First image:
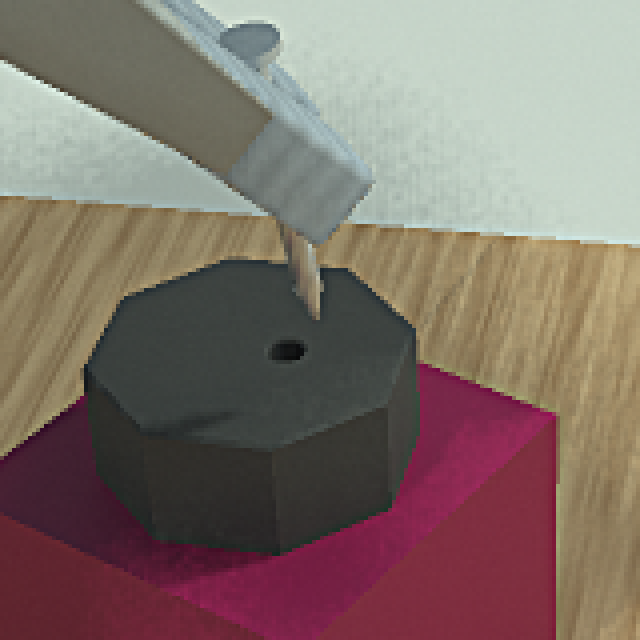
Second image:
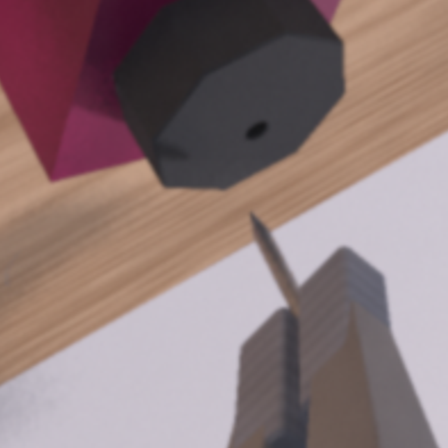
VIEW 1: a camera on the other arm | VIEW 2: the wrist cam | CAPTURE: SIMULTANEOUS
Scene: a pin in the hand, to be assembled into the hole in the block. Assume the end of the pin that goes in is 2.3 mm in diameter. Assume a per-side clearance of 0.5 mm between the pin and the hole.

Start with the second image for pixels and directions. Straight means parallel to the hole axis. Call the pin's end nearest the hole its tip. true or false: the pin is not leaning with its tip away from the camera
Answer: false
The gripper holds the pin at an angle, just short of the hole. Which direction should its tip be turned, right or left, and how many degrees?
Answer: Left, 4.1 degrees
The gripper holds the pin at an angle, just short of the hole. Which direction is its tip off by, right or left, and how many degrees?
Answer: Right, 4.1 degrees
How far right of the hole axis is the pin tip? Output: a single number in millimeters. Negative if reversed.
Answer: -6.2
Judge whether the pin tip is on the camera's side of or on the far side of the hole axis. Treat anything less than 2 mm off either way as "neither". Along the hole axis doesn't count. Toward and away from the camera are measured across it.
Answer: far side
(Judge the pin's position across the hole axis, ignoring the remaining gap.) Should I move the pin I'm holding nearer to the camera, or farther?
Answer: I should move it nearer.
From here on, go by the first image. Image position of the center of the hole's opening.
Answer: [285, 350]
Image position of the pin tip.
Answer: [316, 319]
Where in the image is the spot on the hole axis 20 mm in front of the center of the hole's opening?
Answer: [269, 144]
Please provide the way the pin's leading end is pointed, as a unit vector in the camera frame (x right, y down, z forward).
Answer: [0.18, 0.67, 0.72]
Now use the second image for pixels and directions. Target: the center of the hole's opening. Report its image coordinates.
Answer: [256, 131]
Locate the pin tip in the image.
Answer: [250, 212]
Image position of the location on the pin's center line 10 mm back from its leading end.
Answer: [282, 275]
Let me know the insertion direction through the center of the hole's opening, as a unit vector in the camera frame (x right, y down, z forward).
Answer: [-0.50, -0.62, 0.60]
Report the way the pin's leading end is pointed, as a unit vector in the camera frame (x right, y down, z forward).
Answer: [-0.41, -0.58, 0.71]
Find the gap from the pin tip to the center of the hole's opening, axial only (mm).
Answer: 7.2 mm
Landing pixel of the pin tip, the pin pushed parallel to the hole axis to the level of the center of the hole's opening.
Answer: [223, 169]
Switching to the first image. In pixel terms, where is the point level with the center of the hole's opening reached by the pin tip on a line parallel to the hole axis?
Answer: [321, 391]
